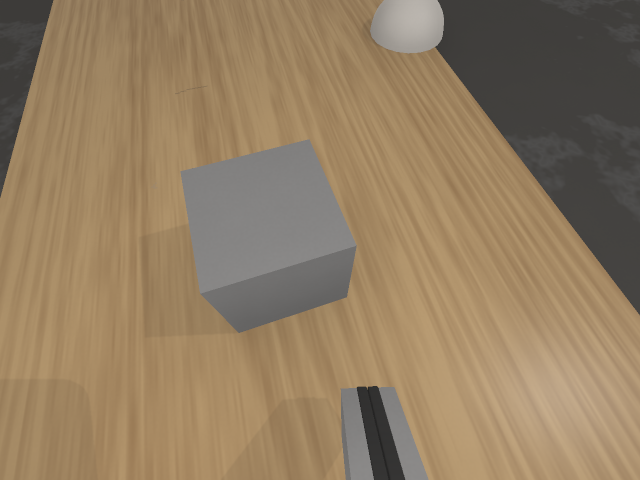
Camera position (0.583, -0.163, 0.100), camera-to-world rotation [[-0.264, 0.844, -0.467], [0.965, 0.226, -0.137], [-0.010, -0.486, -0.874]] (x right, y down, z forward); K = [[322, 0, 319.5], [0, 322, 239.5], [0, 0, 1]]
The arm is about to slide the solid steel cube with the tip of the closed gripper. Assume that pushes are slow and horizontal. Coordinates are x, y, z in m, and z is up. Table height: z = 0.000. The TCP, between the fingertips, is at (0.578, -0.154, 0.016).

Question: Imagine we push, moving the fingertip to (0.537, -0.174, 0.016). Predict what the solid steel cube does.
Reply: It slides, and turns counterclockwise by about 30° (seen from above).

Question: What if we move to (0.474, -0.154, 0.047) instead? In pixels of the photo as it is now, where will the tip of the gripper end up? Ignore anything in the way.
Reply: (448, 21)

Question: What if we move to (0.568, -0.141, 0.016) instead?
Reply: (429, 377)
